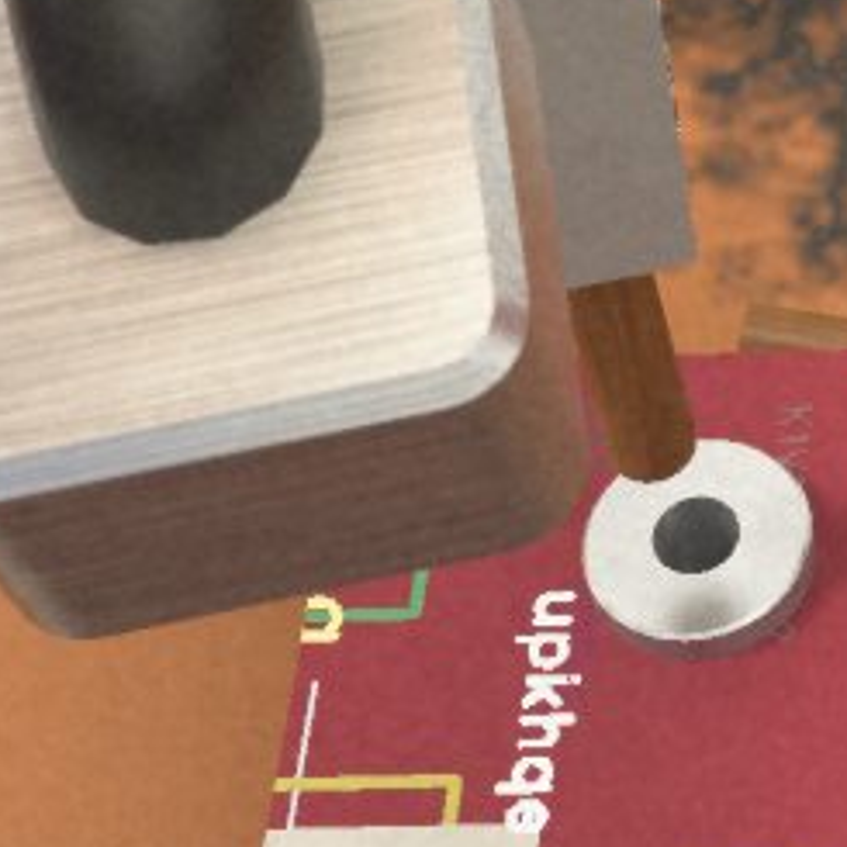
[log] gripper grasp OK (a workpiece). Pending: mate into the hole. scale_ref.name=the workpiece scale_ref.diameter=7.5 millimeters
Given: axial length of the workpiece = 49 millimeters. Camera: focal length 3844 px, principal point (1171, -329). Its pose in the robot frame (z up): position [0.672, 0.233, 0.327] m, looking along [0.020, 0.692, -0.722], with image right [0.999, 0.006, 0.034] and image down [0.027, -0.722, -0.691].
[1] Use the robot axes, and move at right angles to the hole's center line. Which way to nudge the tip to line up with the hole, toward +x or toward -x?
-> +x
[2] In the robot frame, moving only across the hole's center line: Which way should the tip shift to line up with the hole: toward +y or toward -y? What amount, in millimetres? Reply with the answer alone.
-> +y, 0.3 mm
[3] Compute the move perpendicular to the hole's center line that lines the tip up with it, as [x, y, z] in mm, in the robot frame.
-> [1.4, 0.3, 0.1]
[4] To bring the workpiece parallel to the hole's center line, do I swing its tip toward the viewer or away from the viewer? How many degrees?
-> 0 deg
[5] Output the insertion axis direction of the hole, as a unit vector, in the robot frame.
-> [0.09, 0.00, -1.00]
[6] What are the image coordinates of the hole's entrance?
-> (696, 535)
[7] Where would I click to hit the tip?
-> (653, 444)
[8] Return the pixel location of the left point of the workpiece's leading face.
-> (609, 458)
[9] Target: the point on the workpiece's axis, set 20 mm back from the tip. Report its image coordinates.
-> (614, 309)
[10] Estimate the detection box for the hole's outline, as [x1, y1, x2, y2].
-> [651, 496, 740, 574]
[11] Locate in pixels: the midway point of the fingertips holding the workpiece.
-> (594, 209)
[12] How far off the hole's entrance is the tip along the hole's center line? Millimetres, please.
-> 15.0 mm
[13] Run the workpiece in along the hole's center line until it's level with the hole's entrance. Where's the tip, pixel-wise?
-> (680, 538)
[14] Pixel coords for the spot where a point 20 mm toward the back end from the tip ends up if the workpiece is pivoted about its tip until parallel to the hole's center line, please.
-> (614, 309)
